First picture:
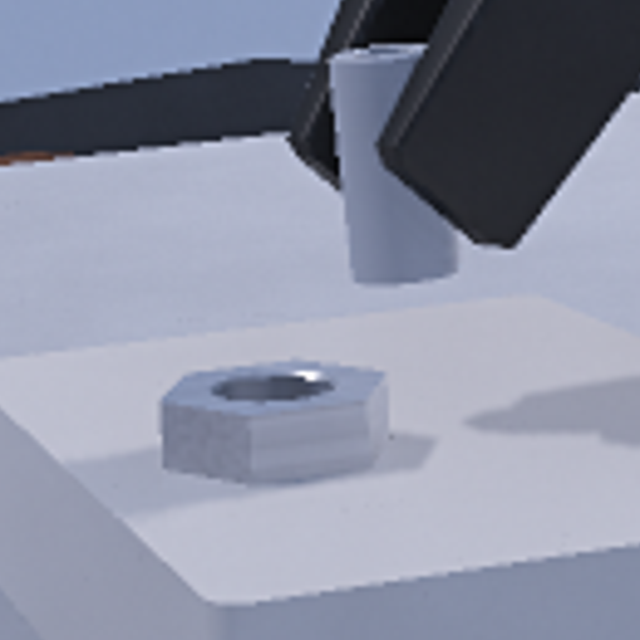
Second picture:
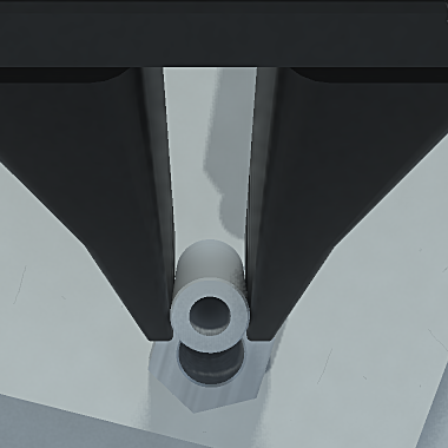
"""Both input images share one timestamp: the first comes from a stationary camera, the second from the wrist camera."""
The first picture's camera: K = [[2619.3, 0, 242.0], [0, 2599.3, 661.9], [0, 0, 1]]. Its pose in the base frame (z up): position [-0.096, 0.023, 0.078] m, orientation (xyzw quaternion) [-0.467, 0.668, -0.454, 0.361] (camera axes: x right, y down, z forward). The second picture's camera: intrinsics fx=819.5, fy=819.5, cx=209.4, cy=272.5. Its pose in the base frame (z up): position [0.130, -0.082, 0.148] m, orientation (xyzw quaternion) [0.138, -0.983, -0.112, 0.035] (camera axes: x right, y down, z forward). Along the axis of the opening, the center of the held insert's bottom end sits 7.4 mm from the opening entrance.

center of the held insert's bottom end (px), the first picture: (406, 273)
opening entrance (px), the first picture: (274, 386)
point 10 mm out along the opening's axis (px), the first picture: (267, 271)
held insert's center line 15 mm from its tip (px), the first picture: (389, 102)
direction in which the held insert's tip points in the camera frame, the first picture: [0.12, 0.94, 0.32]
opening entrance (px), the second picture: (211, 354)
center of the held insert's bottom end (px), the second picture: (209, 272)
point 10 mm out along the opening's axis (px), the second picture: (214, 376)
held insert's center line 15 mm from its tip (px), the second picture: (209, 305)
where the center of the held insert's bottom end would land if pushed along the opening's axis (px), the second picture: (208, 260)
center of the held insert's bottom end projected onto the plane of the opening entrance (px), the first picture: (409, 356)

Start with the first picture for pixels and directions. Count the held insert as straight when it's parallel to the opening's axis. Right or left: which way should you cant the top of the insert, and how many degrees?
Right, 4 degrees

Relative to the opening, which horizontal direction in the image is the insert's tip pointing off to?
Right

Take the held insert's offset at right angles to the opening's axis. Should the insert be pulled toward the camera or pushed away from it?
pulled

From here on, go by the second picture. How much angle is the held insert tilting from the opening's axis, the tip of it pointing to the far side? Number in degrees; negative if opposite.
-3
